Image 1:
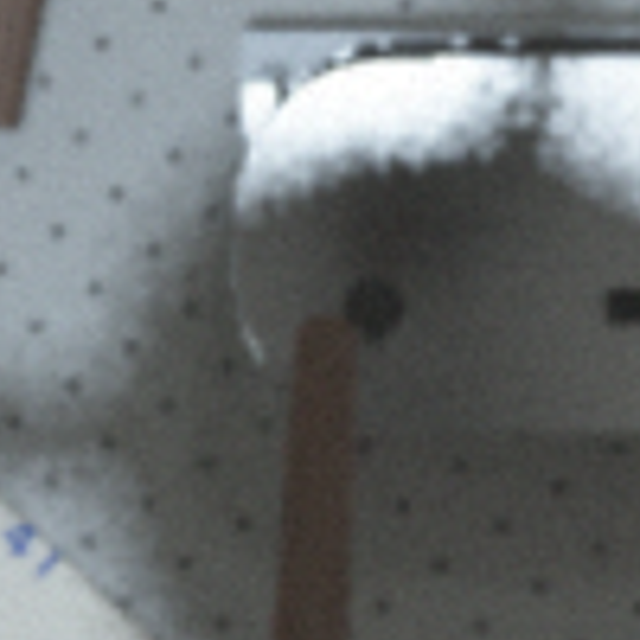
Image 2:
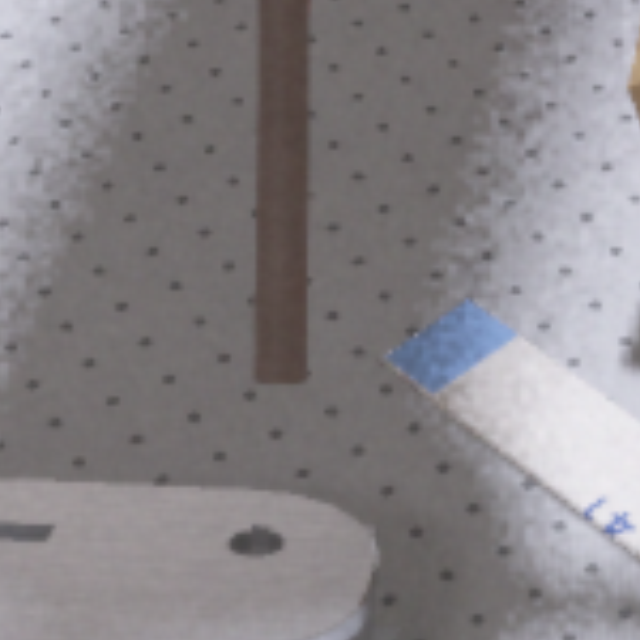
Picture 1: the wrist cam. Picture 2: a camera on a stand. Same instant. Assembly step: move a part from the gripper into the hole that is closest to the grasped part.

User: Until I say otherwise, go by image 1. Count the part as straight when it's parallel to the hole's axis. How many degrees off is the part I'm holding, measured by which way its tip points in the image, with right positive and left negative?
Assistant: -6°

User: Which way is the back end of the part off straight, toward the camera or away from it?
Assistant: Away from the camera, by 17°.

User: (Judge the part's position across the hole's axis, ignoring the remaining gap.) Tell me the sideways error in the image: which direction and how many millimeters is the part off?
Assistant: Left, 4.6 mm

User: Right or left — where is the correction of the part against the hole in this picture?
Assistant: Right

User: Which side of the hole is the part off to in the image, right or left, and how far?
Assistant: Left, 4.6 mm

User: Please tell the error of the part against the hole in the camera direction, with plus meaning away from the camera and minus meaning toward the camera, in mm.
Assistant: -2.3 mm
